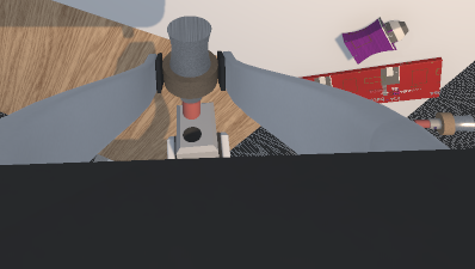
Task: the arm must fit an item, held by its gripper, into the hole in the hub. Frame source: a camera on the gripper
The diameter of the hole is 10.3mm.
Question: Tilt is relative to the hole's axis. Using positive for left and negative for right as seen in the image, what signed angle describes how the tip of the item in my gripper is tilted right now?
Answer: 5°

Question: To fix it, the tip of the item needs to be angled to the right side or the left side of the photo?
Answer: It needs to be angled to the right side.

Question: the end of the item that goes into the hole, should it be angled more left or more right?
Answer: right

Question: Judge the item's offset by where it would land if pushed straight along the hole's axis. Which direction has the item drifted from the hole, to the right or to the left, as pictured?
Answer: It has drifted to the right.

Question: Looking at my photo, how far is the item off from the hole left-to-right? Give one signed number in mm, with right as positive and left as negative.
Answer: +1 mm
